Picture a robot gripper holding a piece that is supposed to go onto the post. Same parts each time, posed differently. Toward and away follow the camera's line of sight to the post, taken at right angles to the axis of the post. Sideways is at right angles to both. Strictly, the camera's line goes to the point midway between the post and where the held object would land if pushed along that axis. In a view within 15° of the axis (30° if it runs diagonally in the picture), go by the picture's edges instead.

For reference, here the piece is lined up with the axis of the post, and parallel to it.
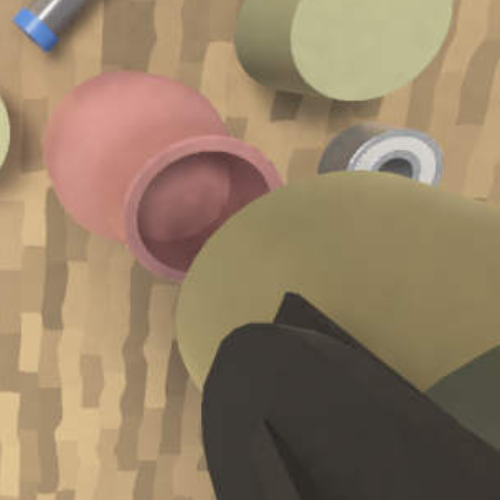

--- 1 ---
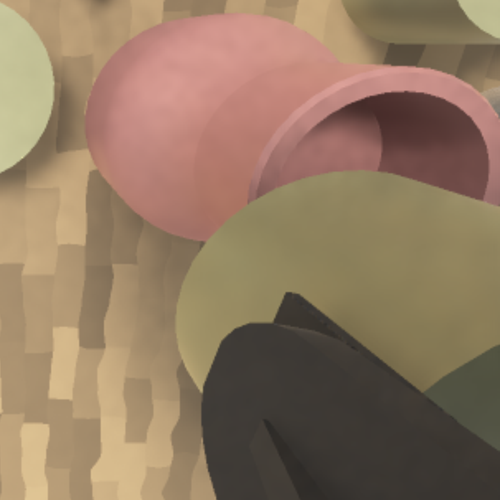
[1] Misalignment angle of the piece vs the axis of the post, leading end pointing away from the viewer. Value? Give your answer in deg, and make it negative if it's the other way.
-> 0
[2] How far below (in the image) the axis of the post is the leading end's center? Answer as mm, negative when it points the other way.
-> 18.2

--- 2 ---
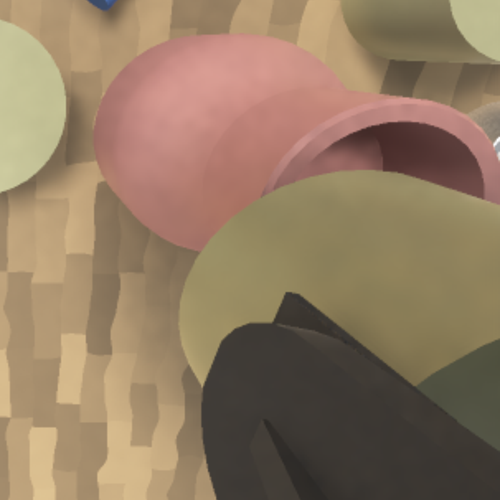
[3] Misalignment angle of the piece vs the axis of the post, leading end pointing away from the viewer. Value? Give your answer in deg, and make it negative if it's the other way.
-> 2
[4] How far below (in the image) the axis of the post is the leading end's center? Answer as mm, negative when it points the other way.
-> 15.4
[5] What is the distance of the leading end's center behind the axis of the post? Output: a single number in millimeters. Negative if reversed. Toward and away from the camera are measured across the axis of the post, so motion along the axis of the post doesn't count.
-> -3.7

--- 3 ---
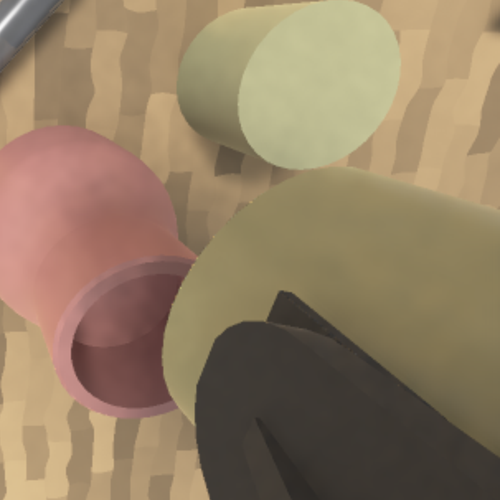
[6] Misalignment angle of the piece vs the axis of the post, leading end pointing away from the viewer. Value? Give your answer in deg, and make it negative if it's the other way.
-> -9
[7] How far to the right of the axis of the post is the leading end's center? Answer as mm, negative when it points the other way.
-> 20.6
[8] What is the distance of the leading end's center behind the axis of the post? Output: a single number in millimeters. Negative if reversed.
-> -5.7

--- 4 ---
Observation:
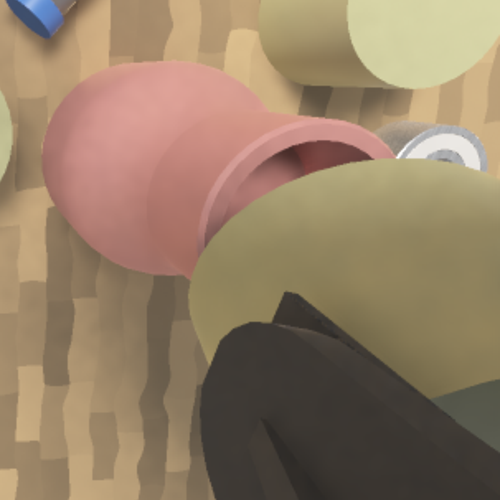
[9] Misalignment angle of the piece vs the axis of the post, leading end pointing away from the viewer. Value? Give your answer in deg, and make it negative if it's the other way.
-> 6
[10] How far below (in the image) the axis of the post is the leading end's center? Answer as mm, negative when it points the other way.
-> 5.5
